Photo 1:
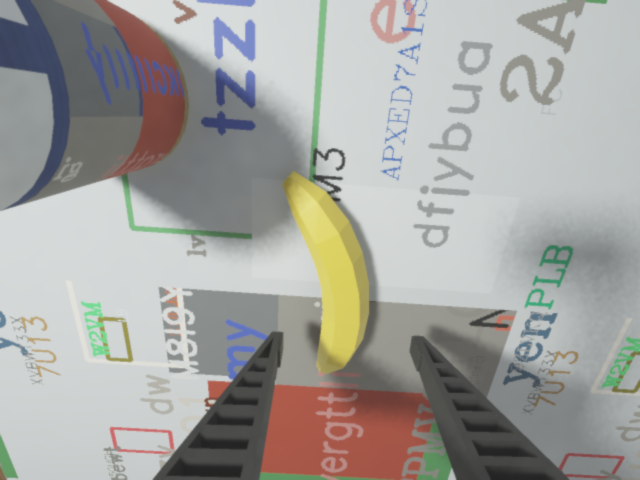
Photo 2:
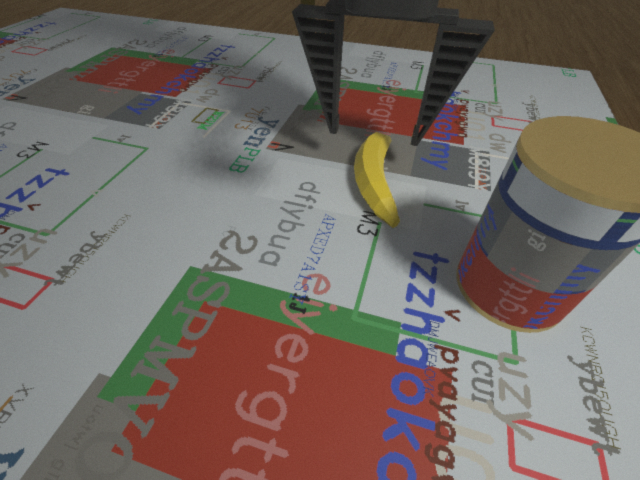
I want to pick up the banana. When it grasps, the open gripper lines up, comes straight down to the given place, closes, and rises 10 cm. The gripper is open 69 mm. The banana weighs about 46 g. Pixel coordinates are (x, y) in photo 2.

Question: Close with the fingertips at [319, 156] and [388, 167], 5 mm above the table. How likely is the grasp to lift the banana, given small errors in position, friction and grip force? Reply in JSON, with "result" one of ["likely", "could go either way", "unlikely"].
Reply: {"result": "likely"}
